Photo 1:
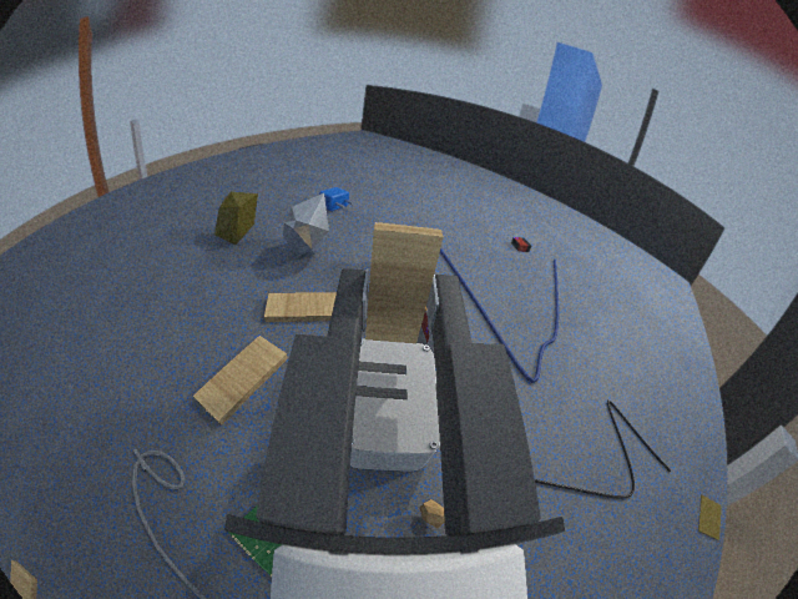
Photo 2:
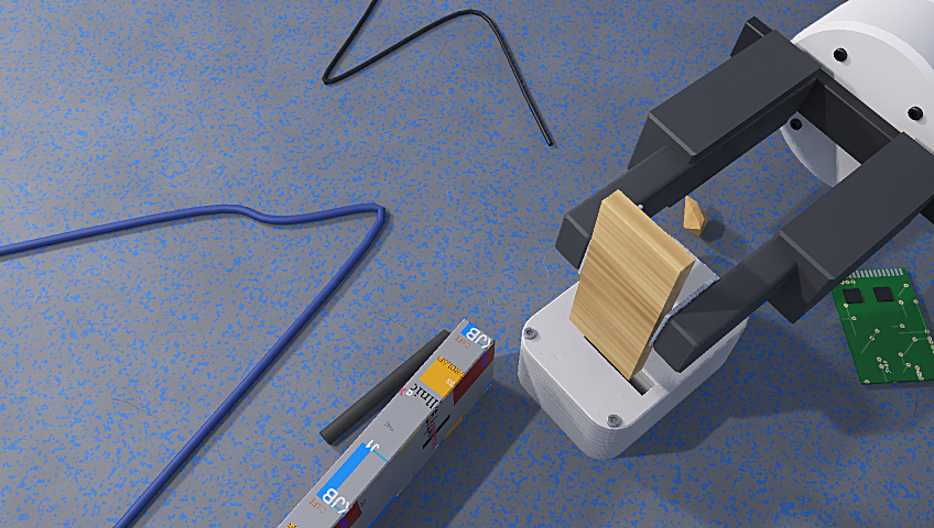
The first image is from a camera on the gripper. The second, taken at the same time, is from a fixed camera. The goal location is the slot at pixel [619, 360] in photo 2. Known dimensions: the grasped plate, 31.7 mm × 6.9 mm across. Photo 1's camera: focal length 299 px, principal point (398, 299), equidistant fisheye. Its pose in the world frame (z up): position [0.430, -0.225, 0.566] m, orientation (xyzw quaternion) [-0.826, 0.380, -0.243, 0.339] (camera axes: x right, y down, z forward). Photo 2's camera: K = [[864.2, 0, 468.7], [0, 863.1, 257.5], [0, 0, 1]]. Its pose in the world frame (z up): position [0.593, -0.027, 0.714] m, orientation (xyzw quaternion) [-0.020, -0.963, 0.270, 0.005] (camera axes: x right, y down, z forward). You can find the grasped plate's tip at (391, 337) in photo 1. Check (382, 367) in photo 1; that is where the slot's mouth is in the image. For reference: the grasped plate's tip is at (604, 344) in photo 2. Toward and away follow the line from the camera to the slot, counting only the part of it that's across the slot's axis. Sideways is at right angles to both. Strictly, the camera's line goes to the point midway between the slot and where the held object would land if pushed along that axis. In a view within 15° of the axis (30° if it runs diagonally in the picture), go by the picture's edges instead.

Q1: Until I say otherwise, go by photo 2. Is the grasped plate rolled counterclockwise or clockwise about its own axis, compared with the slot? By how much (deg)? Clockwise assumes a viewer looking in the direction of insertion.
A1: 0 deg
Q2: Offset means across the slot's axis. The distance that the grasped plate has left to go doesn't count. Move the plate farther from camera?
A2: Yes
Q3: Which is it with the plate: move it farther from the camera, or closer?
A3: Move it farther from the camera, 6.0 mm.
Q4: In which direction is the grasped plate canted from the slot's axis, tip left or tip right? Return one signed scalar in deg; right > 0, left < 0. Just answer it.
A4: -2
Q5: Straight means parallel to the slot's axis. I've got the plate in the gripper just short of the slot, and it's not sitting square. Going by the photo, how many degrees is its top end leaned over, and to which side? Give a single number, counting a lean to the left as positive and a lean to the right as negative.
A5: -2°
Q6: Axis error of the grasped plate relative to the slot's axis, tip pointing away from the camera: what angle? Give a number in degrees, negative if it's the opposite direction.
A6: -1
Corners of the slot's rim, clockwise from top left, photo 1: (358, 361), (406, 365), (406, 374), (357, 370)
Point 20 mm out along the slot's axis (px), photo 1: (385, 348)
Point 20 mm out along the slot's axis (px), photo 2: (627, 337)
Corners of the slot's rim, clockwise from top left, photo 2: (583, 336), (597, 325), (656, 384), (642, 395)
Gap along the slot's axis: 20.8 mm
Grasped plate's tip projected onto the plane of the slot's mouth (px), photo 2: (597, 367)
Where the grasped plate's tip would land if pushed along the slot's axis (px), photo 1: (387, 357)
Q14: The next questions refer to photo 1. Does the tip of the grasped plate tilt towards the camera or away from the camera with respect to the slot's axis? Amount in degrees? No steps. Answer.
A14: Away, 2 deg
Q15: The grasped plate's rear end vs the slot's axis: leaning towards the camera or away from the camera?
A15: Towards
